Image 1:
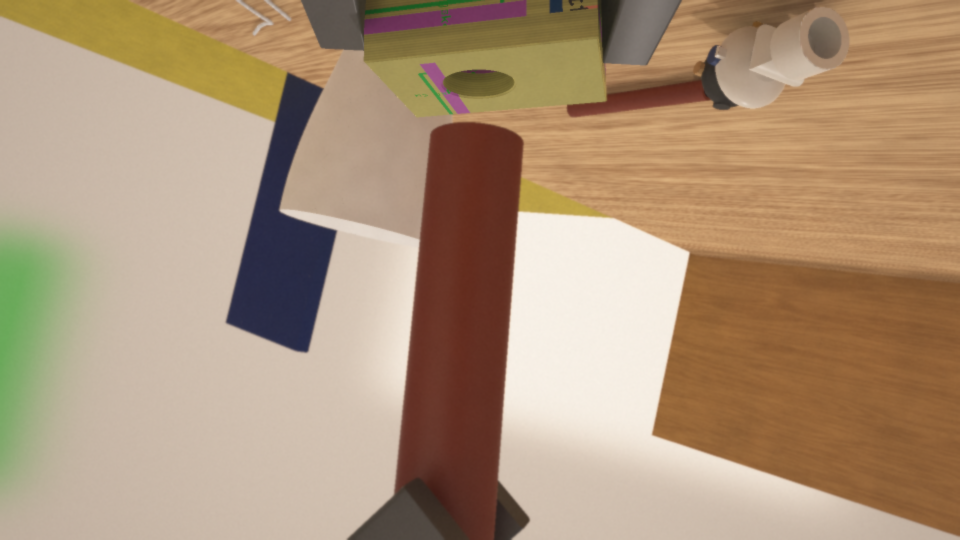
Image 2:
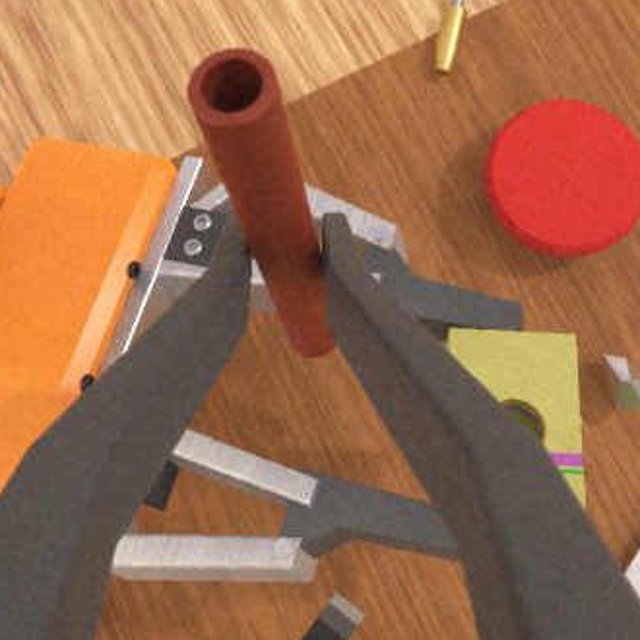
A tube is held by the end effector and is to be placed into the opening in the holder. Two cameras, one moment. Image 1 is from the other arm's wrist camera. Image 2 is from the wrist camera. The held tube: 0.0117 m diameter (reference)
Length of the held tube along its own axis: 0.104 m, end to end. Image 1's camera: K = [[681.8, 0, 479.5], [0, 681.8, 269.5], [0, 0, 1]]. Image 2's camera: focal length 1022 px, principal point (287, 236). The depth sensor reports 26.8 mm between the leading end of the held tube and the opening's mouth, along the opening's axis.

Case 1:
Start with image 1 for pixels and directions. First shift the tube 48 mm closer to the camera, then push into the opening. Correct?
Not yet. That move goes the wrong way. Swing the tube's rear end 5 deg right and 3 deg farther from the camera, pivoting on its leading end. Shift the tube 48 mm farther from the camera. Then slide it straight in.

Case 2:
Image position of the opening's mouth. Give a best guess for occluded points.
(478, 84)

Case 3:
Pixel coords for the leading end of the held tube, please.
(476, 140)

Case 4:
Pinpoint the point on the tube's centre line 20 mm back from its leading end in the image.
(462, 299)

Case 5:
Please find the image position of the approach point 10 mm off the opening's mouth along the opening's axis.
(478, 133)

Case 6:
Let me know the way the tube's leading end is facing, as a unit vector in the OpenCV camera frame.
[0.08, -0.98, 0.17]

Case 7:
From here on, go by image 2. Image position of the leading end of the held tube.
(314, 332)

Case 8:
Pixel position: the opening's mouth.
(514, 427)

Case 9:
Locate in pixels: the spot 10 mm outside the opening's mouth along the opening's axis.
(521, 414)

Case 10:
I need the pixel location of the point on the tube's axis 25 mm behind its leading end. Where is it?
(301, 294)

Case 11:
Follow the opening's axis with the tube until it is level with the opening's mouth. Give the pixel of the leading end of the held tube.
(317, 373)
